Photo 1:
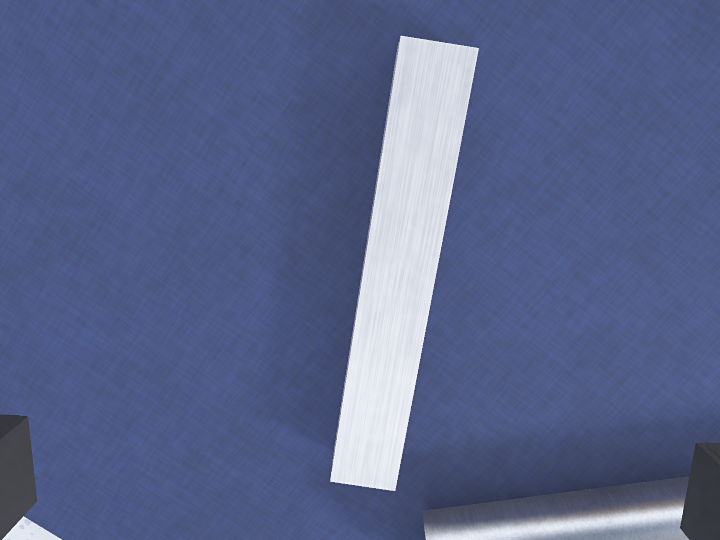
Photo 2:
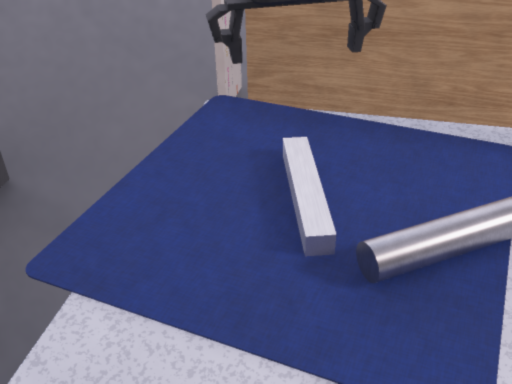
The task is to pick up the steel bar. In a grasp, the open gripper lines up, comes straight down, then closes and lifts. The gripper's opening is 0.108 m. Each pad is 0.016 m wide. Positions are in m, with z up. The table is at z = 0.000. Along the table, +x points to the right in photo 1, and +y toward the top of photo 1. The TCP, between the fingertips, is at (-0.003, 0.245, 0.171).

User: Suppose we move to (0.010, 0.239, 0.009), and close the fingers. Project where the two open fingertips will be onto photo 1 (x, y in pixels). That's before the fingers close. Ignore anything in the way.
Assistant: (275, 271) and (517, 280)

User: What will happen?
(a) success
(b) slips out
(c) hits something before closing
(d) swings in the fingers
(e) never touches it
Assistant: a

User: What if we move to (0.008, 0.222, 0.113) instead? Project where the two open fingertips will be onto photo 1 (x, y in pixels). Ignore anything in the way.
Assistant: (207, 416) and (602, 432)

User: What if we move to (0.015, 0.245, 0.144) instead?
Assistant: (195, 388) and (705, 408)

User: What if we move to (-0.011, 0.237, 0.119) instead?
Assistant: (126, 375) and (543, 391)

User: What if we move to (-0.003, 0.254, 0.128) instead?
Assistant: (134, 321) and (591, 338)

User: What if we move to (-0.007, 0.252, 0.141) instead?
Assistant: (93, 350) and (594, 370)
